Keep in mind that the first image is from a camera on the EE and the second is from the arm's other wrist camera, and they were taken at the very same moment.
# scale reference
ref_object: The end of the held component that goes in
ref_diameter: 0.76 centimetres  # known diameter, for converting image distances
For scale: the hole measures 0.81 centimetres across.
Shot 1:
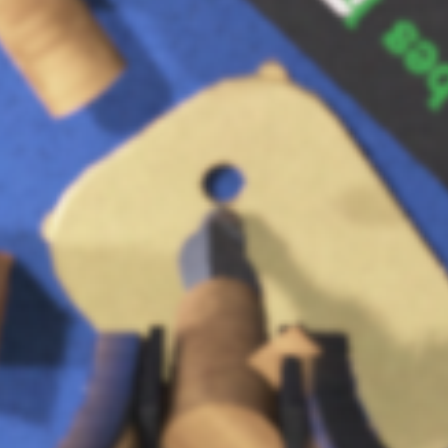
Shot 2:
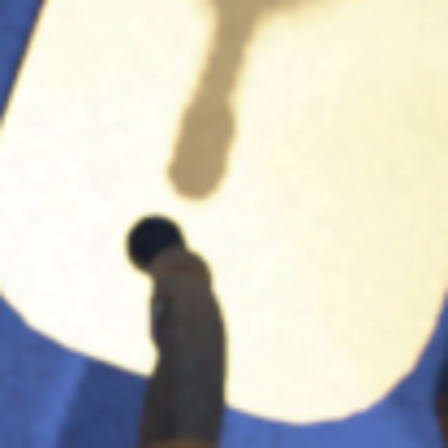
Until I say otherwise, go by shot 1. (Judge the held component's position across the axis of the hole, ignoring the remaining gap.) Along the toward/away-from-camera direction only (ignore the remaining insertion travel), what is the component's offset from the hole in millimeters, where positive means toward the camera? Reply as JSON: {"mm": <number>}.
{"mm": -4}
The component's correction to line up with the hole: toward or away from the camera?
Toward
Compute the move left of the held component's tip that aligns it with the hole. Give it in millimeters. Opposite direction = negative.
0
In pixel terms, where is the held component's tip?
(222, 226)
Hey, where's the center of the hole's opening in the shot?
(223, 185)
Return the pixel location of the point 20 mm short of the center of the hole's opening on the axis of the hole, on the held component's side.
(223, 228)
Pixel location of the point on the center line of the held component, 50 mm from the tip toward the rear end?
(221, 367)
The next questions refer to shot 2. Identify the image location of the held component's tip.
(181, 277)
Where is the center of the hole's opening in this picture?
(155, 245)
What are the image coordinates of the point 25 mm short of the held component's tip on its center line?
(182, 430)
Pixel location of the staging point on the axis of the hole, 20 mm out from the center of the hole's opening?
(152, 350)
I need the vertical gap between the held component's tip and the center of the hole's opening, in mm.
10 mm
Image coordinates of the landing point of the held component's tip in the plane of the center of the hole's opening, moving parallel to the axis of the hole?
(181, 228)
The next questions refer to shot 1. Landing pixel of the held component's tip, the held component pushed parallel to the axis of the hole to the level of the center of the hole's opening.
(222, 205)
